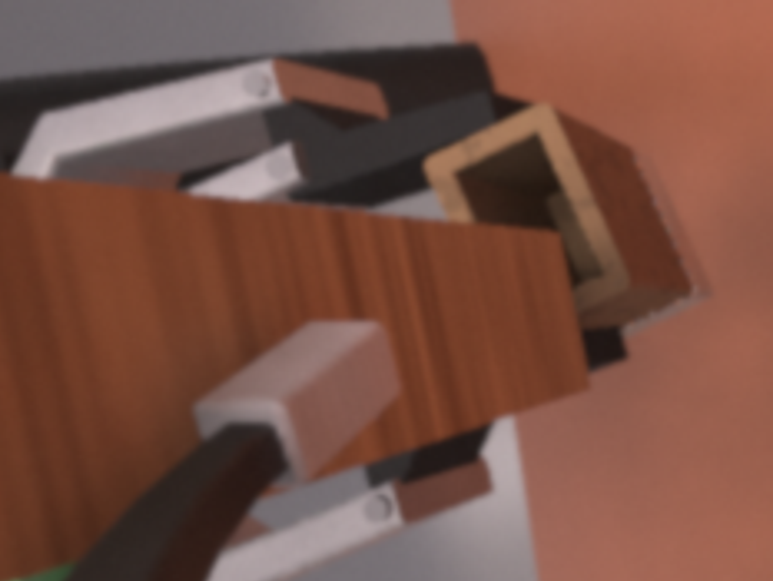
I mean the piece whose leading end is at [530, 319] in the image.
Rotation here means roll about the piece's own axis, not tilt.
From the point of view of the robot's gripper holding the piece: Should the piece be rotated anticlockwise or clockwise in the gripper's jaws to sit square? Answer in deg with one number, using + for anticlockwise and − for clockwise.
-10

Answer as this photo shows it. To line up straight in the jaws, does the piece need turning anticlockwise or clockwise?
Clockwise

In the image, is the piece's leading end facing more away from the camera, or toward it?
Away

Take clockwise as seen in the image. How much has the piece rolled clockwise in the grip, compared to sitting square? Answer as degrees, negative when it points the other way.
-10
